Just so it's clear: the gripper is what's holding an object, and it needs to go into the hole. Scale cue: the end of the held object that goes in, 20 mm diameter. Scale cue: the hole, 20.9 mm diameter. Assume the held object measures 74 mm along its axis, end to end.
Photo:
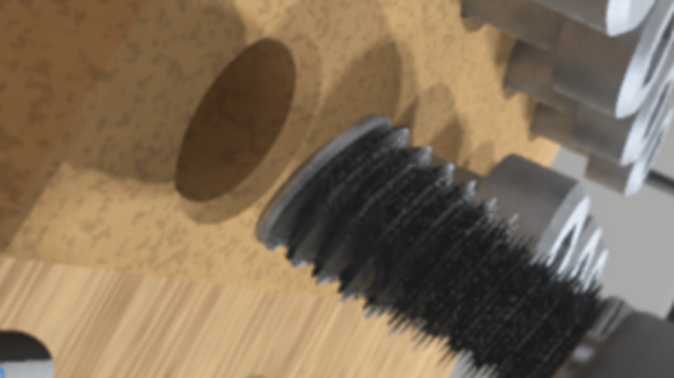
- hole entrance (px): (255, 127)
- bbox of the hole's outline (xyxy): [189, 45, 312, 209]
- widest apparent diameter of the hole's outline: 183 px
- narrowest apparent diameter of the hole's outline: 90 px
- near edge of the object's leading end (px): (296, 168)
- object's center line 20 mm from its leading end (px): (466, 282)
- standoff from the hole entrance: 10 mm
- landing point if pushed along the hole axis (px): (232, 137)
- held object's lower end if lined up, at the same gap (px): (340, 163)
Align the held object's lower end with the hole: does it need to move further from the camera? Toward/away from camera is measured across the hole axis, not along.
yes
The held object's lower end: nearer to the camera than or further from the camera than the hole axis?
nearer
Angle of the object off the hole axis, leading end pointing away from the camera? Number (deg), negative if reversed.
-8.2
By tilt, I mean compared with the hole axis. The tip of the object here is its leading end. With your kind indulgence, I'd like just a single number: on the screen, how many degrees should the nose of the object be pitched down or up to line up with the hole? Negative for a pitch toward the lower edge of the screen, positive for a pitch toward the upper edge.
-15.3°
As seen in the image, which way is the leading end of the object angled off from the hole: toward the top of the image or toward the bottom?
top
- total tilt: 17.3°
